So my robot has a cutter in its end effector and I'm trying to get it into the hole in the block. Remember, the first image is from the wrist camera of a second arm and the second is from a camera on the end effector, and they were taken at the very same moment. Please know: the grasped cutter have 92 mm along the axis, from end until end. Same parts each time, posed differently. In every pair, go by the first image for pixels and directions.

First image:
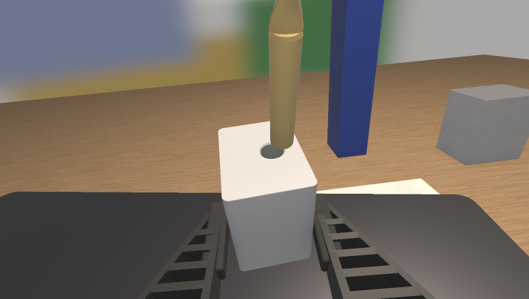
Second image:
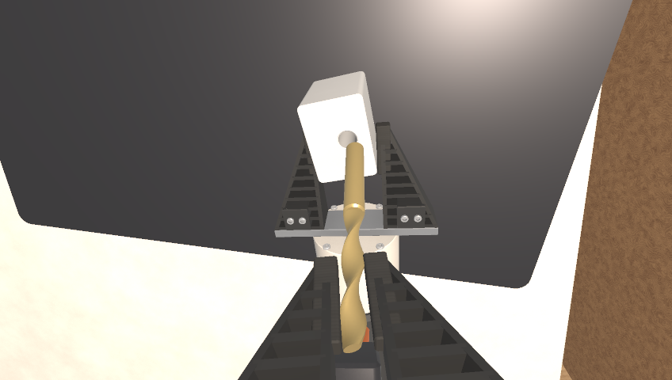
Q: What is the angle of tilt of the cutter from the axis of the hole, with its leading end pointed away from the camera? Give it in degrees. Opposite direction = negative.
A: +12
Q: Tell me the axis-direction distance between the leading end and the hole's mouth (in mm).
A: 5.1 mm

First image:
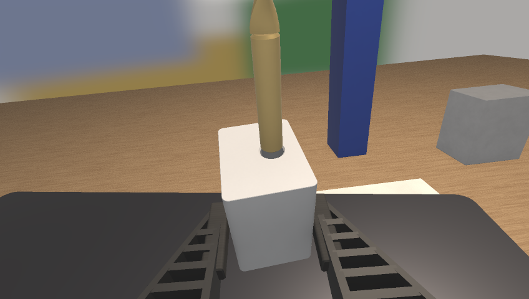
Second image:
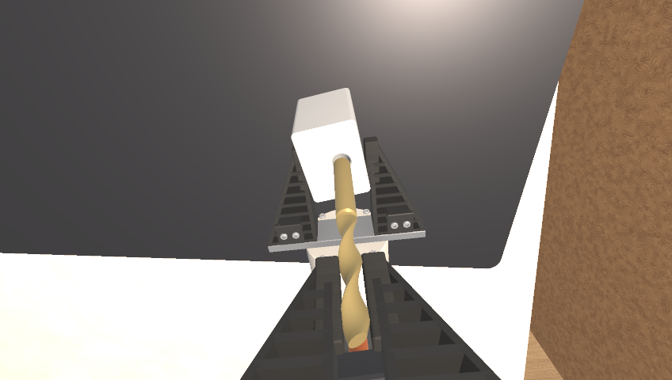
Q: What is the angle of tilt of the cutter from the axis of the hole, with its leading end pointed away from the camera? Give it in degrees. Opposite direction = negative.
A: 0
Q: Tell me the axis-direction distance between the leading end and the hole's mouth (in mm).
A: 1.5 mm

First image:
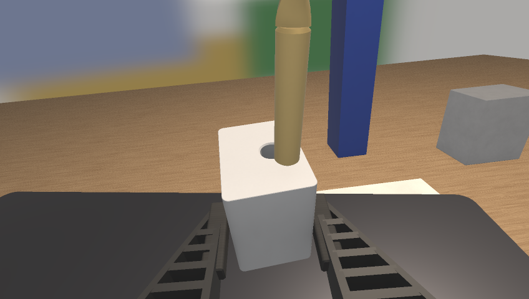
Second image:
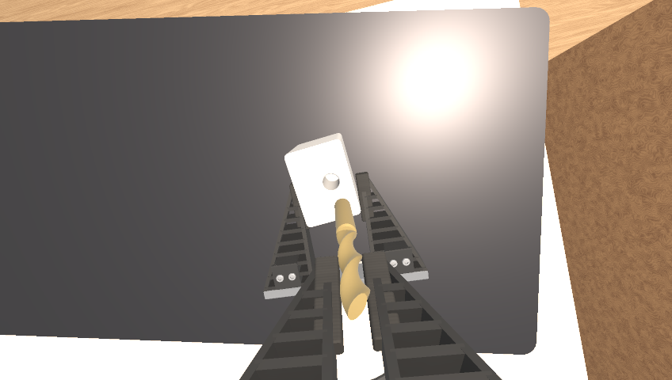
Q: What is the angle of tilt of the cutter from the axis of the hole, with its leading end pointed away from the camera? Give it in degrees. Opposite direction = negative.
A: 0
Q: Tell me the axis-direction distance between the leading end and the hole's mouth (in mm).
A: 5.4 mm

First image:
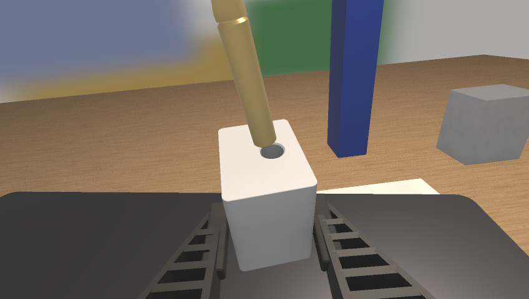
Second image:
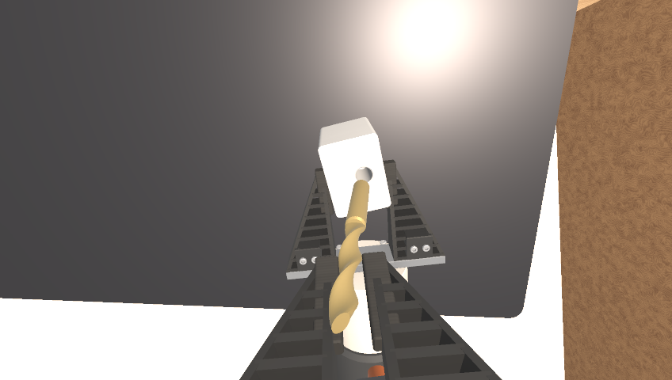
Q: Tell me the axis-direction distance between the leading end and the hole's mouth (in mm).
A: 6.8 mm

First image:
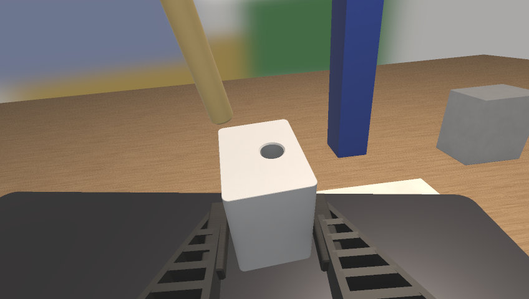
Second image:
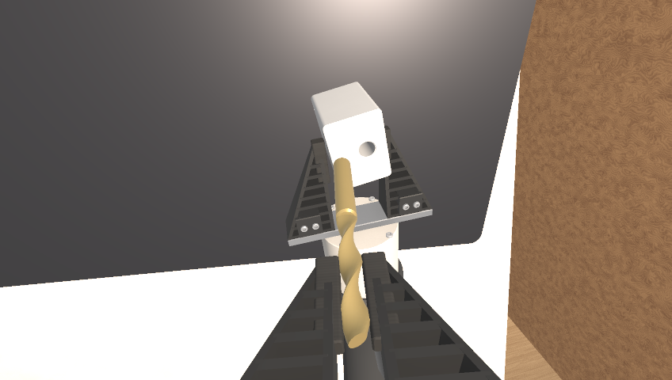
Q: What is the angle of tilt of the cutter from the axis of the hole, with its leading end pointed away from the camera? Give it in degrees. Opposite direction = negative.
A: -2
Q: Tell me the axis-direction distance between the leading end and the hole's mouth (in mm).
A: 13.8 mm
